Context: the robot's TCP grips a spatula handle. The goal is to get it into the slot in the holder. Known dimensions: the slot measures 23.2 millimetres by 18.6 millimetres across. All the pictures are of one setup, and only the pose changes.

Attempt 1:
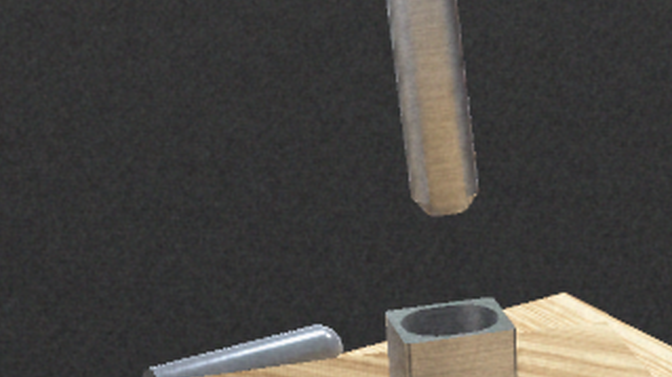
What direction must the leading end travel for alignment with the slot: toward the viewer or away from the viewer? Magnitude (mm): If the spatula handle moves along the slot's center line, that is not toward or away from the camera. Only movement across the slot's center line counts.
2 mm away
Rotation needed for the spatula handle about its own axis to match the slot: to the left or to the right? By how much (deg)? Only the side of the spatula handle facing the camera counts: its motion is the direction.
7° right
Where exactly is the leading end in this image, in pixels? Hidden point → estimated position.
(447, 210)
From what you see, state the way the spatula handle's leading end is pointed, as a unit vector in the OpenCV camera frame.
[0.09, 0.90, 0.42]

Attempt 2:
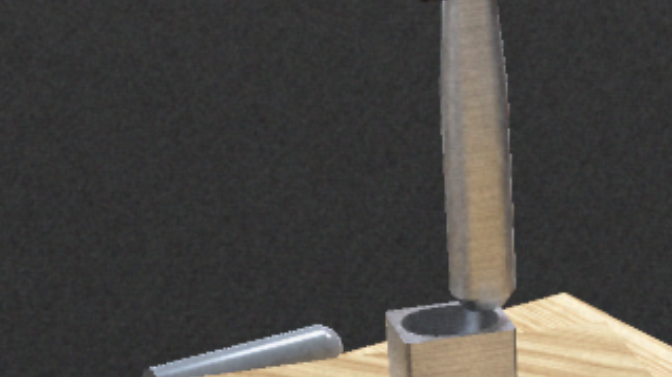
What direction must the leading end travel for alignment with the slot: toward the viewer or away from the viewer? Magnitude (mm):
2 mm toward
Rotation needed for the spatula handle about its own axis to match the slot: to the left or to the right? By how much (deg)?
4° left
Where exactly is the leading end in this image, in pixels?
(483, 305)
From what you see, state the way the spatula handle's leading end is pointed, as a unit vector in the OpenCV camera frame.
[0.03, 0.90, 0.44]
